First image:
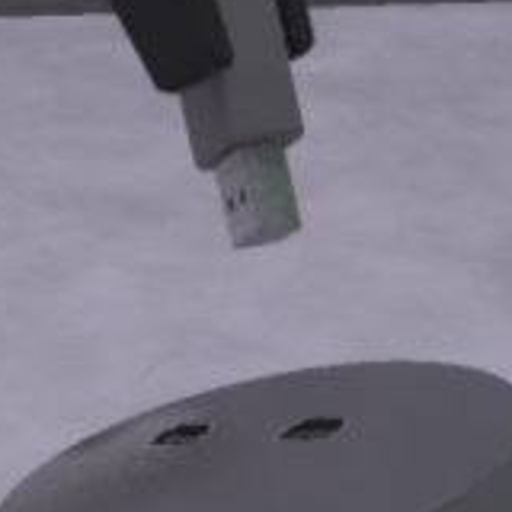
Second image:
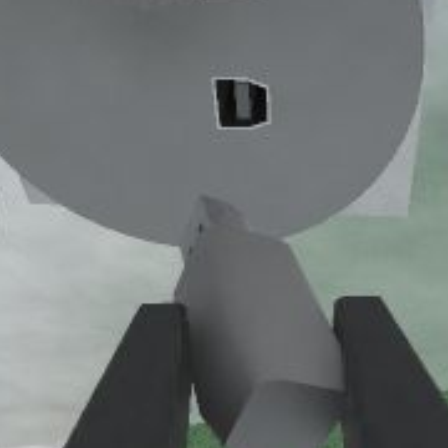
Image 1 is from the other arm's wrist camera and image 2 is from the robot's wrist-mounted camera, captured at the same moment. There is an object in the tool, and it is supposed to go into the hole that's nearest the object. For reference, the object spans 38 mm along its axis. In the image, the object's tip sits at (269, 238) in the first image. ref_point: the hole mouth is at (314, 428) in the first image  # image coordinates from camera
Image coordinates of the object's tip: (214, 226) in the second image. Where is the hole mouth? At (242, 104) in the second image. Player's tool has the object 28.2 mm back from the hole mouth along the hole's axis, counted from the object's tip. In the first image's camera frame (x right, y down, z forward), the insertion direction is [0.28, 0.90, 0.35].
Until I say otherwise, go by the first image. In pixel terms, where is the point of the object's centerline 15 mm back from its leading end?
(245, 131)

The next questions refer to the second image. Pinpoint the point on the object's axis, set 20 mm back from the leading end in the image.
(245, 312)

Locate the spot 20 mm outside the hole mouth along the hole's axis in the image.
(224, 186)

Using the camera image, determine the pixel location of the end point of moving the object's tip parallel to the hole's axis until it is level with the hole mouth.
(241, 104)

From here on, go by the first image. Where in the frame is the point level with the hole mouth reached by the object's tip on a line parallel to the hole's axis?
(313, 429)

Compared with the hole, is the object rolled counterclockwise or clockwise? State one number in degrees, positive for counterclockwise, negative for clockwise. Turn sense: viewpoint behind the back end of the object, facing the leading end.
-28

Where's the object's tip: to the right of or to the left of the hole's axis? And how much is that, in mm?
0.1 mm left

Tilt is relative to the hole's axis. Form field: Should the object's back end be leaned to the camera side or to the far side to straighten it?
The back end should be leaned 24° to the camera side.
